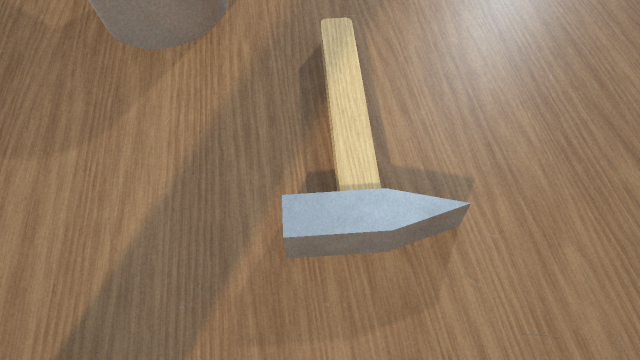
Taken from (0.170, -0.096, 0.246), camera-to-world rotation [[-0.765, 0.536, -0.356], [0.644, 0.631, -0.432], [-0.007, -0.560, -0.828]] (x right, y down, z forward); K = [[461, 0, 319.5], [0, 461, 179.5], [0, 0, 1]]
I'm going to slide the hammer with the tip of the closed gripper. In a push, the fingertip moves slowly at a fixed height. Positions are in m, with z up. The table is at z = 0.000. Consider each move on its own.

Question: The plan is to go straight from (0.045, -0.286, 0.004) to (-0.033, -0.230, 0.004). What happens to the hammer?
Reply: It slides, and turns clockwise by about 40° (seen from above).

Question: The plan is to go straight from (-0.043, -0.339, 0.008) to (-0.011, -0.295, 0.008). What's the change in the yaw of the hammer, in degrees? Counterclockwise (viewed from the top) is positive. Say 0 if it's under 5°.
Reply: 0

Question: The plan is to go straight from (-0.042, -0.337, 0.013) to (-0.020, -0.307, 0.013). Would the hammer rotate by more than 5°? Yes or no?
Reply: No
